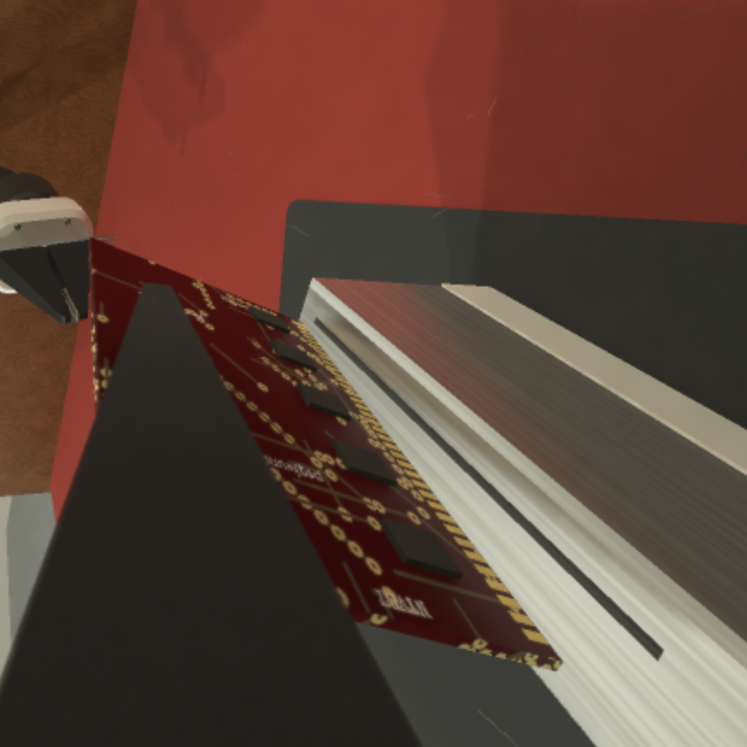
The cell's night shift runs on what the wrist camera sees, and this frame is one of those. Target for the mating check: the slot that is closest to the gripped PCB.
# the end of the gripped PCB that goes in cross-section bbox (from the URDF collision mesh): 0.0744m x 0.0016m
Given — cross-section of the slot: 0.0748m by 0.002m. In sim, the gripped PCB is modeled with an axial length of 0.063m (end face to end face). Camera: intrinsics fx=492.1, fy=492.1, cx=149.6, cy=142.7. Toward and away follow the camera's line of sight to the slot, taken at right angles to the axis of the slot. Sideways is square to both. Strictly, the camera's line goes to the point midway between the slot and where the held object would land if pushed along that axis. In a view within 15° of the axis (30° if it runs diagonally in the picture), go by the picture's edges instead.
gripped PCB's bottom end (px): [383, 433]
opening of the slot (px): [427, 428]
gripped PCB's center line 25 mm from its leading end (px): [279, 395]
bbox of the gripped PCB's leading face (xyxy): [302, 326, 553, 656]
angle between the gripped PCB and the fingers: 82.5 degrees
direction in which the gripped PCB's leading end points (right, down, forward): [0.89, 0.41, 0.22]
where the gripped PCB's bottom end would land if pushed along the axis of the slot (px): [416, 430]
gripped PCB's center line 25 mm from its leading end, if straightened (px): [276, 440]
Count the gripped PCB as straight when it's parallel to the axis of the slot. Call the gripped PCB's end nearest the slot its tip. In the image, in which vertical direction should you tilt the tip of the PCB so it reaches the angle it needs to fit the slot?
Up
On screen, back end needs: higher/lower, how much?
Lower, 16.4°
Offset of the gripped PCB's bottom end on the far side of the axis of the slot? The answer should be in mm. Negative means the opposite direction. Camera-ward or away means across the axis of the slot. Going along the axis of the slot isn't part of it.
2.9
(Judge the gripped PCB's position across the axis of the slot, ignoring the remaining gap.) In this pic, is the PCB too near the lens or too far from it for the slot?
Too far
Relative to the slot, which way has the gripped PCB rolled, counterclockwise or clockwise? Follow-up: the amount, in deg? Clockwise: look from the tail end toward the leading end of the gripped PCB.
0.8 degrees clockwise
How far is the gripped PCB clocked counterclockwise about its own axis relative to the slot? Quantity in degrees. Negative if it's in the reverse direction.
-0.8
